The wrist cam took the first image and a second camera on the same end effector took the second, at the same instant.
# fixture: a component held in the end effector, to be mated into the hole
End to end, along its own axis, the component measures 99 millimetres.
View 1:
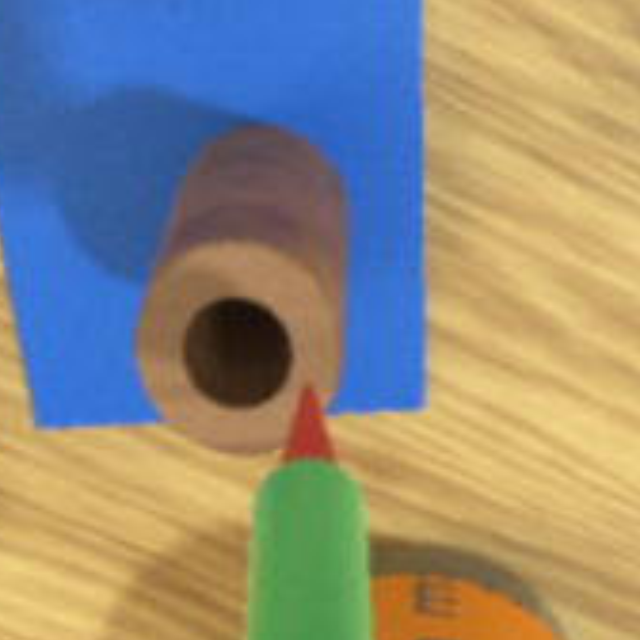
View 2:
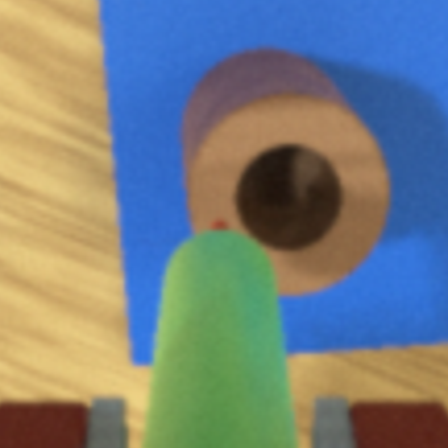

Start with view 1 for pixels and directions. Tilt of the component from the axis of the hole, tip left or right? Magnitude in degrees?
Left, 2 degrees

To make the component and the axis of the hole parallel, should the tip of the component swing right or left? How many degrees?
Right, 2 degrees

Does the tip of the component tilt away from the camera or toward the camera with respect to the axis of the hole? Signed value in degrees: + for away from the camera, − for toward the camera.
0

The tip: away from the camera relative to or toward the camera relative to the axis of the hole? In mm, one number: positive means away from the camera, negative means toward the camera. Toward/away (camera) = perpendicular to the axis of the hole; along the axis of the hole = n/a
-1.9

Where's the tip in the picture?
(308, 391)

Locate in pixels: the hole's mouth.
(237, 354)

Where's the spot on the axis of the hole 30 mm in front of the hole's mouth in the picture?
(214, 478)

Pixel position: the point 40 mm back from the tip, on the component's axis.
(308, 591)

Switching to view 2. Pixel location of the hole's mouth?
(288, 198)

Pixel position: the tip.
(219, 226)

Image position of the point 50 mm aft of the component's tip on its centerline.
(219, 359)

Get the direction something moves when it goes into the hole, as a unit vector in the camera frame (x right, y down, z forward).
[-0.04, -0.42, 0.91]

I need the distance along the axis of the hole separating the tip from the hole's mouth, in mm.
11.3 mm

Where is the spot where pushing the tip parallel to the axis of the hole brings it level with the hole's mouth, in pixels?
(216, 204)

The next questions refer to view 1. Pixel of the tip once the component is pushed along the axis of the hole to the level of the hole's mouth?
(312, 349)

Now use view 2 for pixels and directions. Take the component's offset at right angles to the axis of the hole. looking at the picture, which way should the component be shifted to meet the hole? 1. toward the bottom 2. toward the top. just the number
2

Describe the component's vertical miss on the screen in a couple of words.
Too far down
